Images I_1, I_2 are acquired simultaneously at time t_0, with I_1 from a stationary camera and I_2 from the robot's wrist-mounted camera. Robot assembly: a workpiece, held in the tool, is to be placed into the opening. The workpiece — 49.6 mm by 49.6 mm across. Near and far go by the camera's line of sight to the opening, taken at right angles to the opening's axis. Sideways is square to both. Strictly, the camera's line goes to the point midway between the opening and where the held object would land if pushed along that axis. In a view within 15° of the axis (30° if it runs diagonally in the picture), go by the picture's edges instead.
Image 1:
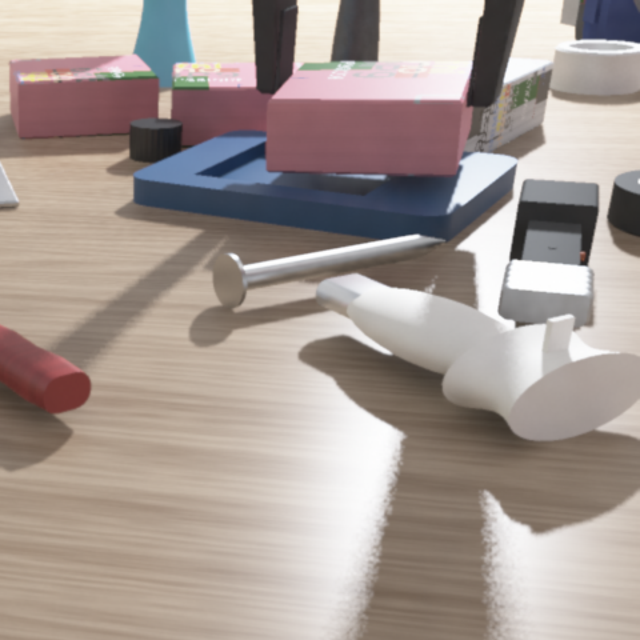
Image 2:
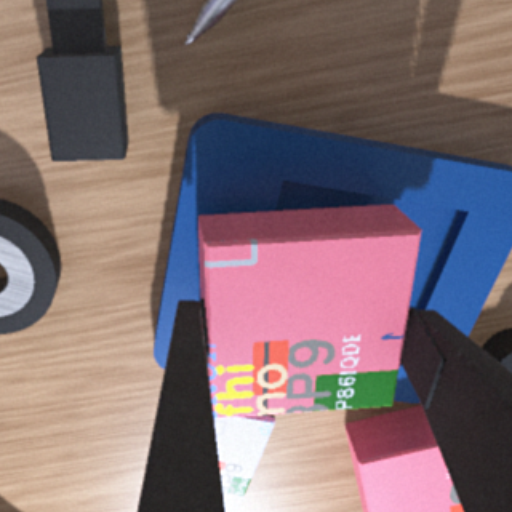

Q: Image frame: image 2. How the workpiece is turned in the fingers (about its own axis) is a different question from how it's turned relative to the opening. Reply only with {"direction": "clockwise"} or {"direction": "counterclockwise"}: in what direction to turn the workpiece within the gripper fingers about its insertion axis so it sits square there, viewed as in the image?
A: {"direction": "clockwise"}
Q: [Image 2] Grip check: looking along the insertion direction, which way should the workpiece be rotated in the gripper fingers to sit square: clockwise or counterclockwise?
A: Clockwise
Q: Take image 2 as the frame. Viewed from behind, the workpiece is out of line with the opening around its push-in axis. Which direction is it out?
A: Counterclockwise
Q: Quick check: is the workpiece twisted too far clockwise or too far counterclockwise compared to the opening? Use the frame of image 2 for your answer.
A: counterclockwise
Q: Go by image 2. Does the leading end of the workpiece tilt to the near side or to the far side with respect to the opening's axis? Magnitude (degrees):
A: 1° to the far side
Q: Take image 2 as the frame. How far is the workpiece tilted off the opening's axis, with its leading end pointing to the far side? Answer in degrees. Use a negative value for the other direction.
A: 1
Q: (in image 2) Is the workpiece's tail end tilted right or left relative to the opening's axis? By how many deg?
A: 3° right
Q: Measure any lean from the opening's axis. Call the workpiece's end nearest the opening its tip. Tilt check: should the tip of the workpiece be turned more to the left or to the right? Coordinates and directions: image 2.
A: right
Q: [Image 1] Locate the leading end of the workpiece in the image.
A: (371,151)
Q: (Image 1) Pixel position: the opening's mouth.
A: (310,165)
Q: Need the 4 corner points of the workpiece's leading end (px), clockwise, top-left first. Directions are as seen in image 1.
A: (301,129), (466,131), (452,177), (269,172)
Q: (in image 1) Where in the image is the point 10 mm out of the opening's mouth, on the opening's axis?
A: (313,130)
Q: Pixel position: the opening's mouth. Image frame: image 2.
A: (347,282)
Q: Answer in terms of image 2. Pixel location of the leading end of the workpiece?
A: (291,297)
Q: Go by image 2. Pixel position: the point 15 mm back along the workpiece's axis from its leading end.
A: (303,323)
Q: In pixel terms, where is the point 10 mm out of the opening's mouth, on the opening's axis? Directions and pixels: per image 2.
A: (356,300)
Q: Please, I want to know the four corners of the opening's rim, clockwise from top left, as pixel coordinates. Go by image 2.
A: (283,180), (469,211), (400,367), (239,345)
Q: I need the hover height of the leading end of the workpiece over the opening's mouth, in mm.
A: 4.8
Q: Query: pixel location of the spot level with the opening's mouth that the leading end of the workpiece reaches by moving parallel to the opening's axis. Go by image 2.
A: (288,289)
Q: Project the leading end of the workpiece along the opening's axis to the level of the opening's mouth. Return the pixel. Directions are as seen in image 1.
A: (369,168)
